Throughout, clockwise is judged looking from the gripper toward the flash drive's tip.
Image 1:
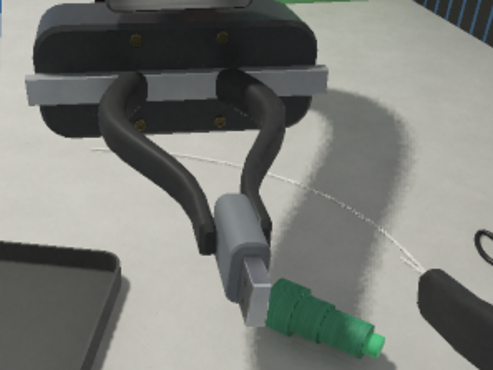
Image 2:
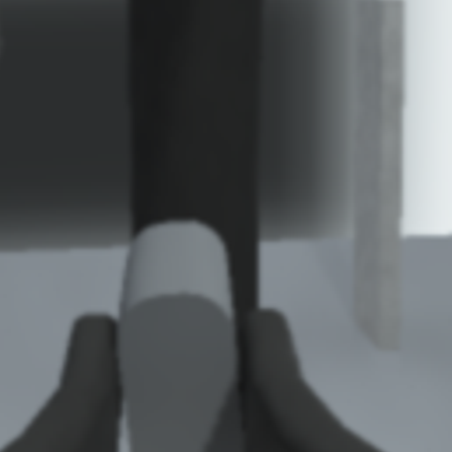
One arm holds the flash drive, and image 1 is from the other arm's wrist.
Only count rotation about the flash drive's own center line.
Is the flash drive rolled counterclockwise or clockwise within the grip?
counterclockwise
